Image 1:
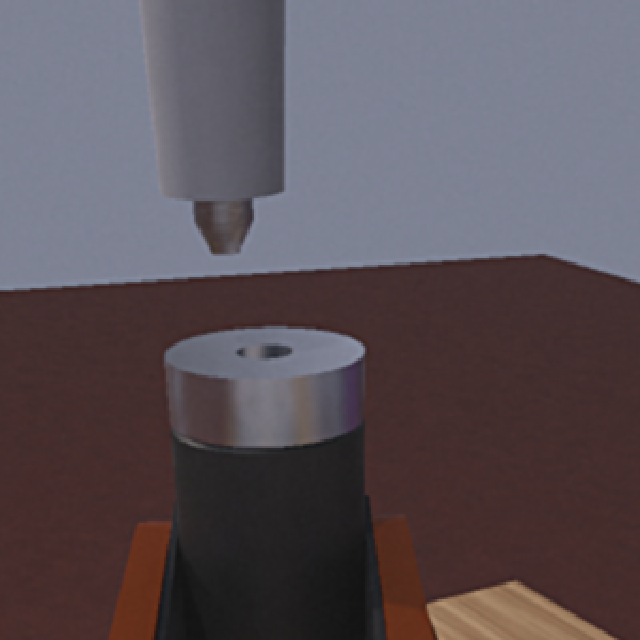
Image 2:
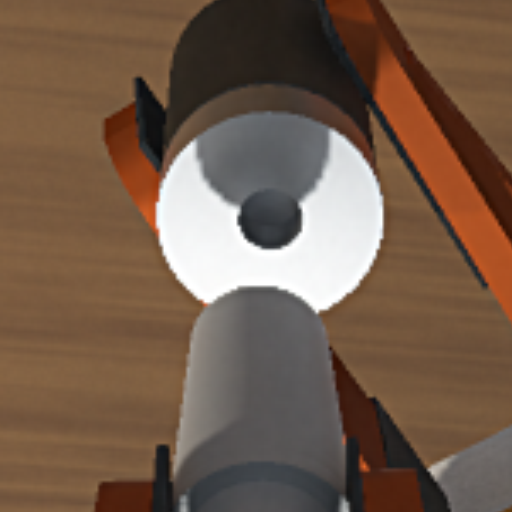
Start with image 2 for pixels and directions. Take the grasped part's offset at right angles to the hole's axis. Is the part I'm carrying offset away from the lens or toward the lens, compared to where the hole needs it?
It's offset away from the lens.
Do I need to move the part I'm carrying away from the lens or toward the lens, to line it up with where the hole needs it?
I need to move it toward the lens.
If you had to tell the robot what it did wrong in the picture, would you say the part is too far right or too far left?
I'd say it's too far left.
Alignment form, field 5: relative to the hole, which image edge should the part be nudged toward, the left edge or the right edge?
Right edge
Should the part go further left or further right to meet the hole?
right
